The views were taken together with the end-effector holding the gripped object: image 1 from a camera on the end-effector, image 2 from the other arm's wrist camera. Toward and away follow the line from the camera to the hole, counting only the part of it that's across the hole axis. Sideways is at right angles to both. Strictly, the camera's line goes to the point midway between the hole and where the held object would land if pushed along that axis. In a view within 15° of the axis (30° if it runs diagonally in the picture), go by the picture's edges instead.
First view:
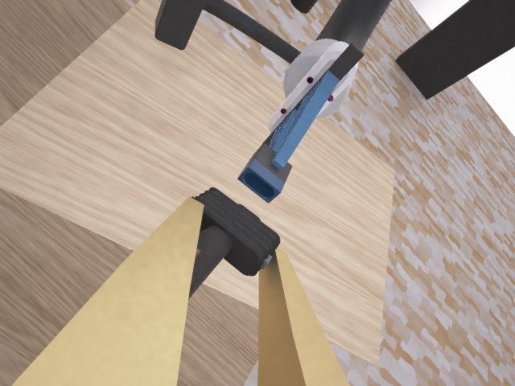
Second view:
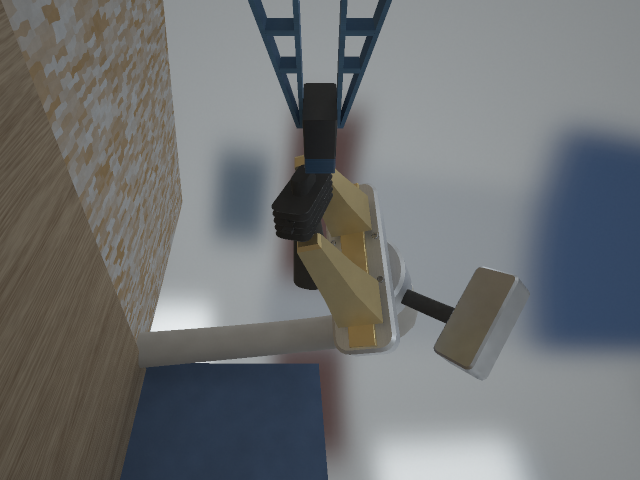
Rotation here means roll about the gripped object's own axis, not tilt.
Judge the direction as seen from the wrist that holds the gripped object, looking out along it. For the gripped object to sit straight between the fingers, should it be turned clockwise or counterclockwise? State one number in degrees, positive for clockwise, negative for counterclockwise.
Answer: +19
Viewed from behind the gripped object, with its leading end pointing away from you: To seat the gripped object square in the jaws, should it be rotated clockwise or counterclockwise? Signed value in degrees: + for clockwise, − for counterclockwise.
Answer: +19
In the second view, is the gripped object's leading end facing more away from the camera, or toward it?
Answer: Toward
